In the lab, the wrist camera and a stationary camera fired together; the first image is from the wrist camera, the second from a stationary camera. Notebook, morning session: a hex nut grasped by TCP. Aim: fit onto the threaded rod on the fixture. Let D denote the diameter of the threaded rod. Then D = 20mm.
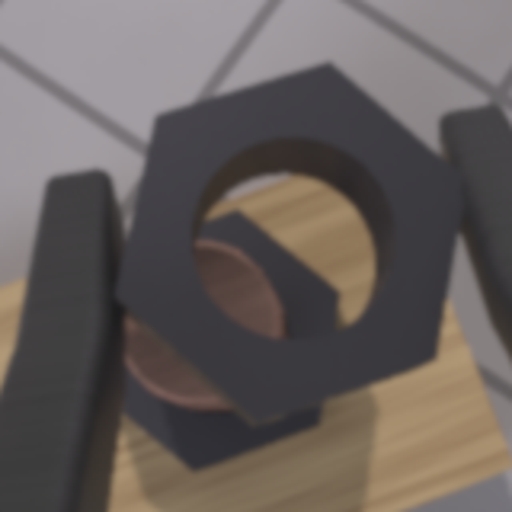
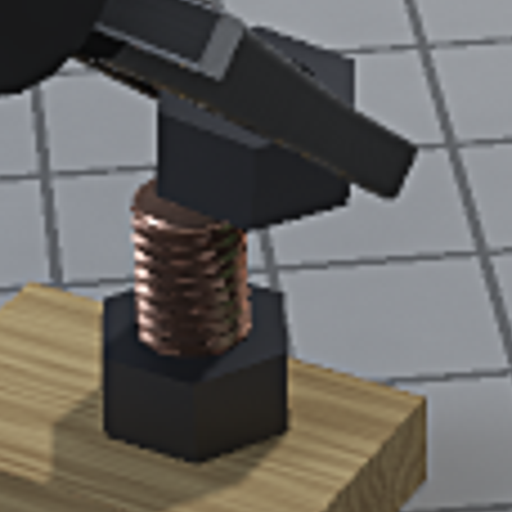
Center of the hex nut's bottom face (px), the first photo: (284, 263)
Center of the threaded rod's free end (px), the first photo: (196, 321)
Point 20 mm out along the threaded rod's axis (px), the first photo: (177, 302)
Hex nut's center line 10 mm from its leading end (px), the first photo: (289, 248)
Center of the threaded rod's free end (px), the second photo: (188, 197)
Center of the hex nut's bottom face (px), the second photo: (252, 170)
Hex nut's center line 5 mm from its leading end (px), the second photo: (254, 145)
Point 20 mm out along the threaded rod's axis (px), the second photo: (184, 95)
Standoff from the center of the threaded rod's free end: 7.7 mm
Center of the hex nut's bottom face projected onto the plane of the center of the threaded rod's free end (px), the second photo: (254, 209)
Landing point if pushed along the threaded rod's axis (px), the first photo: (286, 272)
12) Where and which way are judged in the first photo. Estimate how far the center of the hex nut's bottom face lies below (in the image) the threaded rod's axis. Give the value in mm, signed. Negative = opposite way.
-5.8
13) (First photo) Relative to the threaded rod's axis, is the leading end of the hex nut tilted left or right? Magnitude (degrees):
5 degrees left
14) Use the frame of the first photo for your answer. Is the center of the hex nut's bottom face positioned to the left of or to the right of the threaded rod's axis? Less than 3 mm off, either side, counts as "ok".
Right
